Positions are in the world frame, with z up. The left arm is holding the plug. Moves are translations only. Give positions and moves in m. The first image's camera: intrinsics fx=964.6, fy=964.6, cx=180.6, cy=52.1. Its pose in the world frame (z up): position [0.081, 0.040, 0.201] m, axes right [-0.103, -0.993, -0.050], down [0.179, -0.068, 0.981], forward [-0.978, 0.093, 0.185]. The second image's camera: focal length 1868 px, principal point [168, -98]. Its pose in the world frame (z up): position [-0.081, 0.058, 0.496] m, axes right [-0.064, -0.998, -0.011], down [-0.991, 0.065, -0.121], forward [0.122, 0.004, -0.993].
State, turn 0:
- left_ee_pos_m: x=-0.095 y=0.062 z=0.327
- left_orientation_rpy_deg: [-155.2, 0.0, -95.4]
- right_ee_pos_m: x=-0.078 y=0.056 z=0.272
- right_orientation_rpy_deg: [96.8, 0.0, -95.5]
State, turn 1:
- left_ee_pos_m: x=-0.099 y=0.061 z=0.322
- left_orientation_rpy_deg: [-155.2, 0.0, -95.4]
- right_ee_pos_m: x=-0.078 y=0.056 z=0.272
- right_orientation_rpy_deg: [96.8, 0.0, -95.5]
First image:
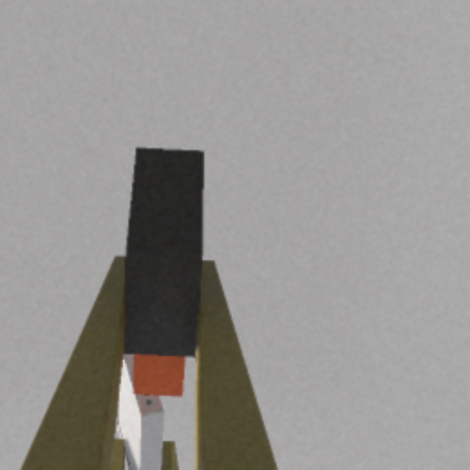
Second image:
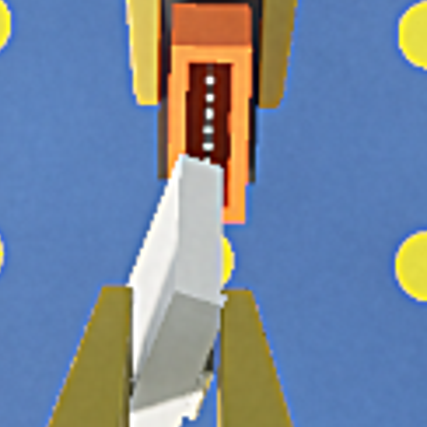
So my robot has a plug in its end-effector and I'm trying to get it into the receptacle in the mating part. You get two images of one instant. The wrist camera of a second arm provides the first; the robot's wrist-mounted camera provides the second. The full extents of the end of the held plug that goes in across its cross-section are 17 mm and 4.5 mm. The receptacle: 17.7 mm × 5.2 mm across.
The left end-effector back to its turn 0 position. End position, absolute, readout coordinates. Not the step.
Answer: x=-0.095 y=0.062 z=0.327

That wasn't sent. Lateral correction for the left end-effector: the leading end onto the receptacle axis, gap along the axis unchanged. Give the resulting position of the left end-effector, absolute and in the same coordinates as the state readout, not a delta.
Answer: x=-0.096 y=0.057 z=0.324
